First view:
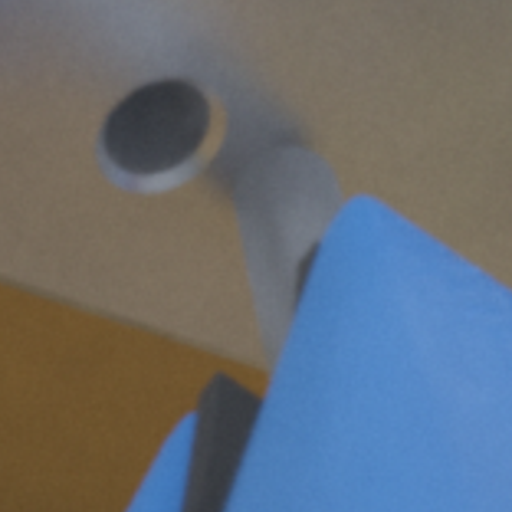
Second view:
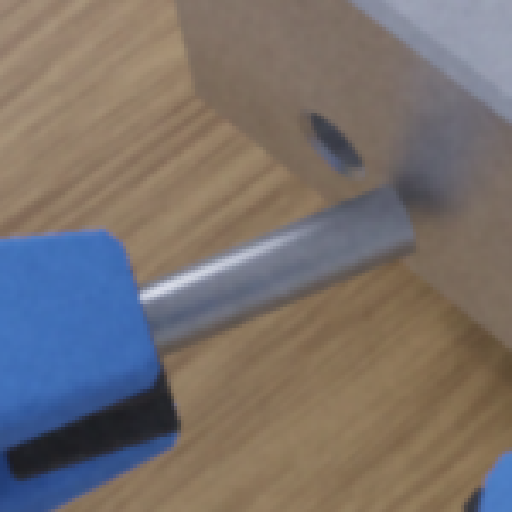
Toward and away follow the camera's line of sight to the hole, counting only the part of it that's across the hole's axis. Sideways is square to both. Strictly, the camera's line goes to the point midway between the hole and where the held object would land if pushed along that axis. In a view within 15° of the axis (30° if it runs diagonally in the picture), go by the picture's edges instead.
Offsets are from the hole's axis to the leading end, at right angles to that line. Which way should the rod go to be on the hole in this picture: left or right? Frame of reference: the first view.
left
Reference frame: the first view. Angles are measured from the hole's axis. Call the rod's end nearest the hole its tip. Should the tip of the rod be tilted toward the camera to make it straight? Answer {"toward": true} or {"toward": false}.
{"toward": true}
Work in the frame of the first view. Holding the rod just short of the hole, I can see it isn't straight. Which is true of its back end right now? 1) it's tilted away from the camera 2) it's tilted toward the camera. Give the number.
2
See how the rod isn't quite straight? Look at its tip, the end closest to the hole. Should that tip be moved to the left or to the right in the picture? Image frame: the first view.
Left
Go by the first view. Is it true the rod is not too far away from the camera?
No
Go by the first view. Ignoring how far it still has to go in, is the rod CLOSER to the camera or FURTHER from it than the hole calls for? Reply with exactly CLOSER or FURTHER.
FURTHER
